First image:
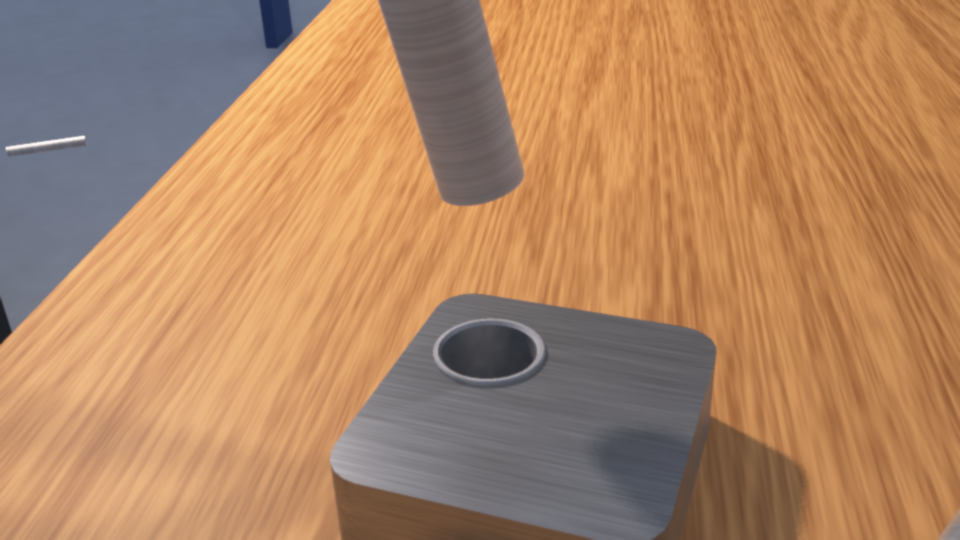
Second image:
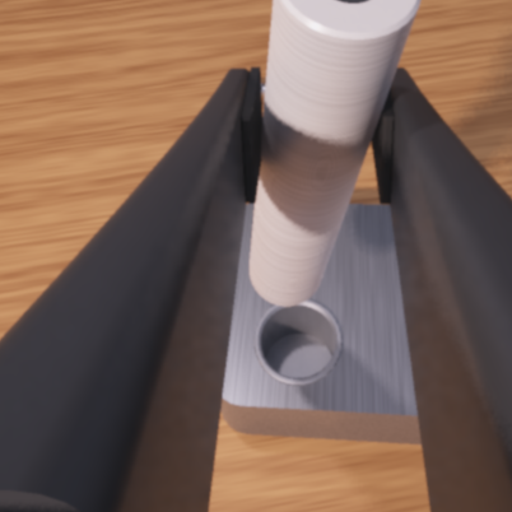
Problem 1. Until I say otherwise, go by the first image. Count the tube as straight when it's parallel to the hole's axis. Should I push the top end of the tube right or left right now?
Right
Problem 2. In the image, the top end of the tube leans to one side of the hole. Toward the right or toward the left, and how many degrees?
Toward the left, 12°
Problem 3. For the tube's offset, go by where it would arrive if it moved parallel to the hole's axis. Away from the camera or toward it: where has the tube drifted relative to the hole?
Away from it
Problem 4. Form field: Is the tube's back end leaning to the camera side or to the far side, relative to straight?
The back end leans 3° to the camera side.
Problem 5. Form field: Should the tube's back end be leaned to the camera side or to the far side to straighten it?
The back end should be leaned 3° to the far side.
